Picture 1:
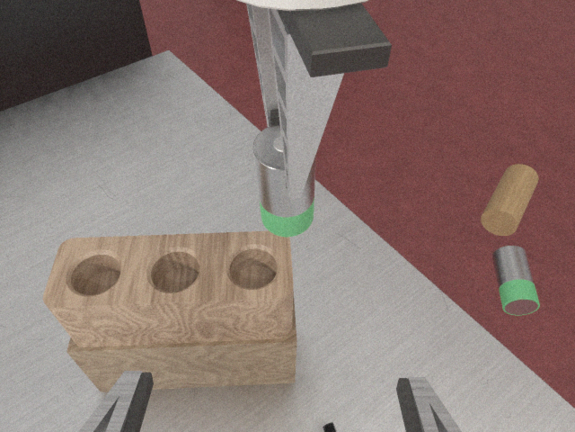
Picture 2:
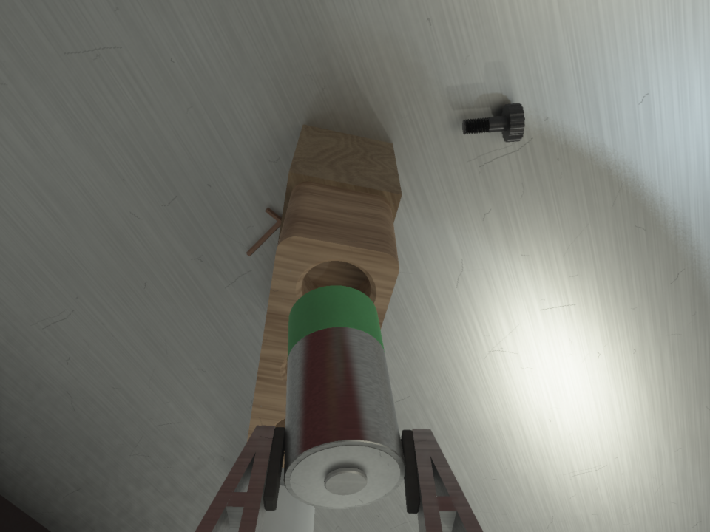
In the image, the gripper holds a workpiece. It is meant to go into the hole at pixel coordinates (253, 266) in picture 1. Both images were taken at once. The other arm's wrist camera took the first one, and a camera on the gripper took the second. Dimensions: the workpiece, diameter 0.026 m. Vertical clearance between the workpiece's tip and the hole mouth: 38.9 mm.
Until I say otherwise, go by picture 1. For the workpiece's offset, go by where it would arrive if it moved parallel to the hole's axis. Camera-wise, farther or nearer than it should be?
Farther

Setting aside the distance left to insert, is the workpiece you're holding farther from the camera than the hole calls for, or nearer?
Farther

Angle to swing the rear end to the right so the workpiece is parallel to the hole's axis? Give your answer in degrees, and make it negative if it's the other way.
2

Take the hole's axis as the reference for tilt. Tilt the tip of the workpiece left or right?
Left

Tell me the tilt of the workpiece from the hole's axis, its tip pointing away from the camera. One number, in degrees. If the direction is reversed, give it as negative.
6

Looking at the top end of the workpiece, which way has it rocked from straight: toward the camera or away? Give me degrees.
Toward the camera, 6°
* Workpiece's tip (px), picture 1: [287, 215]
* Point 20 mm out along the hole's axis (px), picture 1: [251, 244]
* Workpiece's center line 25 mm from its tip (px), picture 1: [286, 183]
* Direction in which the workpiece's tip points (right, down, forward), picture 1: [0.02, 0.56, 0.83]
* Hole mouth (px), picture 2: [335, 293]
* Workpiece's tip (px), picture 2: [333, 319]
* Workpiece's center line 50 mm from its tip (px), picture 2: [345, 478]
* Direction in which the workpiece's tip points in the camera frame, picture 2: [-0.09, -0.59, 0.80]
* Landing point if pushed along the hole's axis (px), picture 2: [337, 250]
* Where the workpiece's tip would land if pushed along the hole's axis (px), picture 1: [286, 260]
